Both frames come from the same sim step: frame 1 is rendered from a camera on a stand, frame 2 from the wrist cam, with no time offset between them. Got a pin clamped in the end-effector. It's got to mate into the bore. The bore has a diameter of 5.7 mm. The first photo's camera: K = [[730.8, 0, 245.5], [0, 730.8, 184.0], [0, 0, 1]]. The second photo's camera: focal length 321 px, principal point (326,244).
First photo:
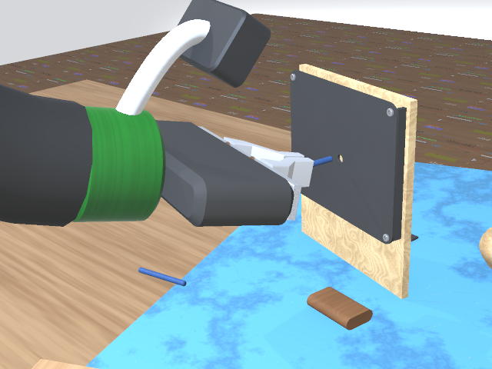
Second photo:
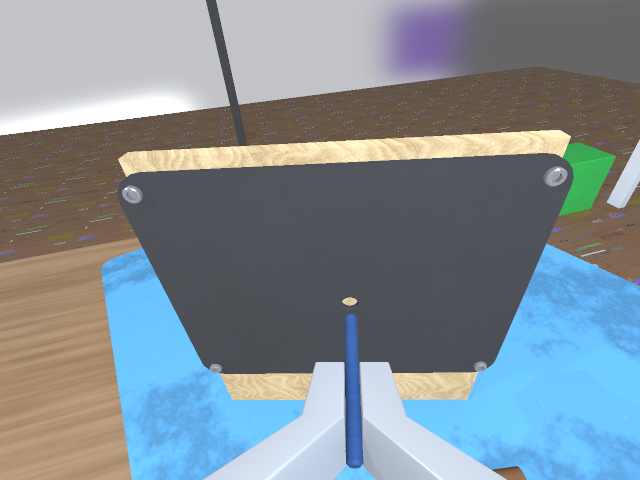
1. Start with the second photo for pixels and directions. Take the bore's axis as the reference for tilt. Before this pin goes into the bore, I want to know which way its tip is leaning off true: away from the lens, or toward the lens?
Toward the lens
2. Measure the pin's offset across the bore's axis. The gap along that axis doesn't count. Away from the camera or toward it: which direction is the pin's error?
Toward the camera.
